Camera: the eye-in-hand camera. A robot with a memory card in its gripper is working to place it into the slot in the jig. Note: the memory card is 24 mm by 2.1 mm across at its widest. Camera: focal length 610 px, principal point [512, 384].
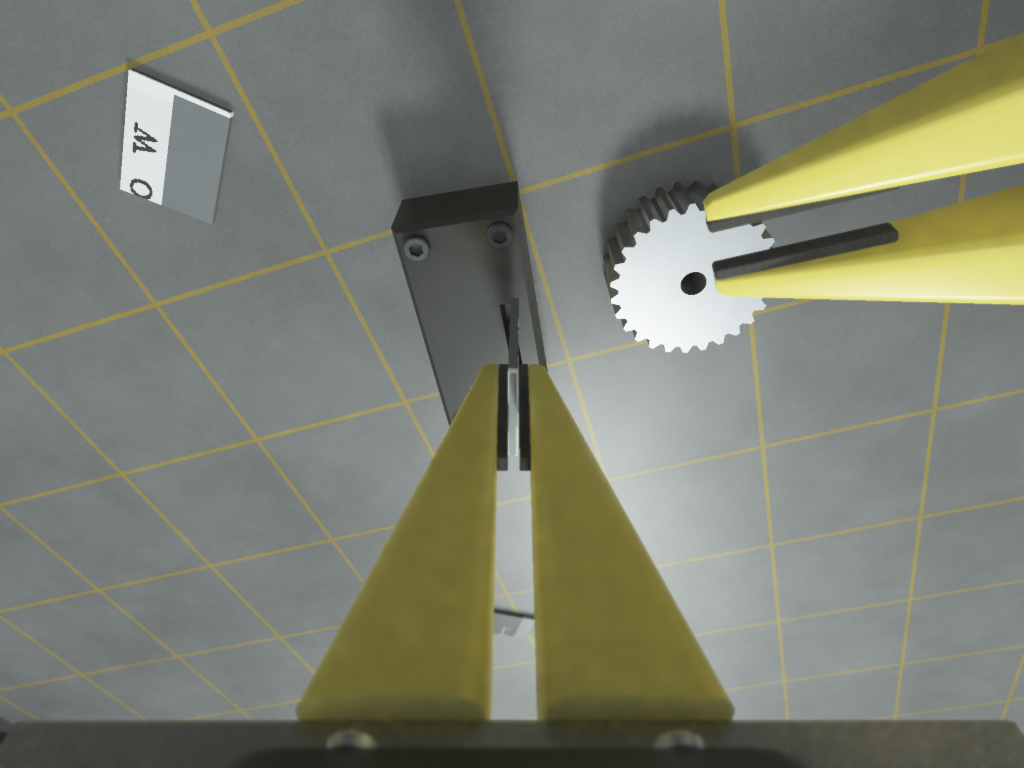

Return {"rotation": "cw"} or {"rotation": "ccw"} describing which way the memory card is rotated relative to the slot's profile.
{"rotation": "cw"}
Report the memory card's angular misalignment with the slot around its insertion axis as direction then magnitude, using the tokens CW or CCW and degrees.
CW 9
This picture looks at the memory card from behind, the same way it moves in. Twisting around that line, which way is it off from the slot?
Clockwise.
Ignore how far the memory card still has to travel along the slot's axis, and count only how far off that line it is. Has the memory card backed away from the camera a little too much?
No
